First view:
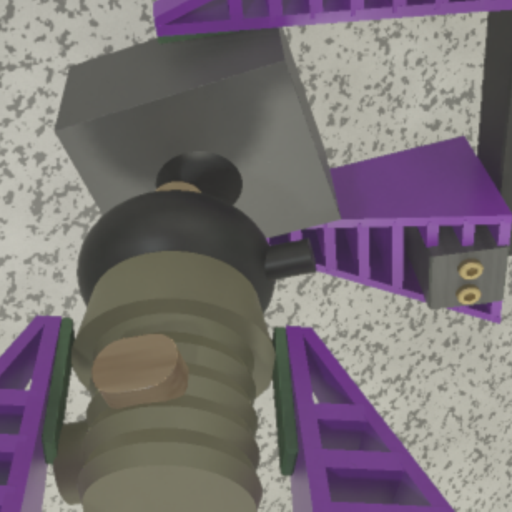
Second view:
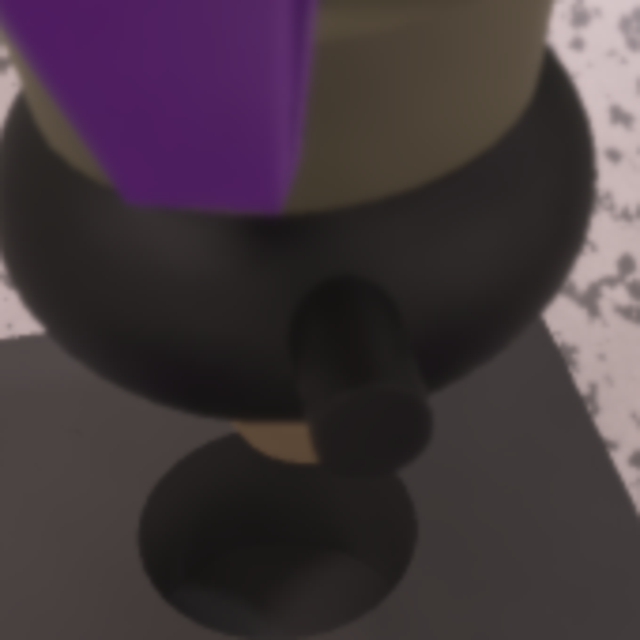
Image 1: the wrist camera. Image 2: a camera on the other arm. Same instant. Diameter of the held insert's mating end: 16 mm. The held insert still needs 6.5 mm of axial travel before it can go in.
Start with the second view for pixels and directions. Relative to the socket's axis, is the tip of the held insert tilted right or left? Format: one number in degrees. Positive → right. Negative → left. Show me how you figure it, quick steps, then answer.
Tip at (313, 405)
10 mm back along its center line: (302, 277)
If it were straight, that would be at (310, 279)
The difference has a component of 7.3 px left
At about 16.94 px/mm, that's 7.3 / 16.94 = 0.4 mm
Its rear end leans asin(0.4 / 10) = 2° that way, so its tip points right
Answer: 2

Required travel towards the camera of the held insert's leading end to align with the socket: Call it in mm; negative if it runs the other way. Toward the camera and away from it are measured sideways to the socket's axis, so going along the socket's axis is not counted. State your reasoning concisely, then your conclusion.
The second view: tip at (313, 405), socket at (277, 526)
The first view: tip at (178, 200), socket at (199, 185)
Let g be the gap along the axis, d the offset away from the second view's camera, and s the offset to the right in the second view
s ≈ 2.4 mm
In the second view it looks 7.1 mm out along the axis: 0.68 g + 0.73 d - 0.01 s = 7.1
In the first view it looks -4.0 mm across the axis (right is positive): -0.99 d - 0.16 s = -4.0
Solving: g = 6.6 mm, d = 3.7 mm
Answer: 3.7

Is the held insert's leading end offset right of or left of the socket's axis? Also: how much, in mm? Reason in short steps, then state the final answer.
Tip at (313, 405), socket at (277, 526)
Gap along the axis ≈ 6.5 mm
Pushed straight in, it lands at (315, 480)
Its miss has a component of 38.7 px right
Scale that way ≈ 15.9 px/mm
Offset = 38.7 / 15.9 = 2.4 mm
Answer: Right, 2.4 mm
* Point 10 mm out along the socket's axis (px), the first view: (199, 220)
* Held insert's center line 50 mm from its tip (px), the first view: (170, 455)
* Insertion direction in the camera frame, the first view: [0.04, -0.56, 0.83]
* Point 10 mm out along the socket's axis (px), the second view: (272, 406)
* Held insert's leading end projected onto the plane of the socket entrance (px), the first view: (178, 178)
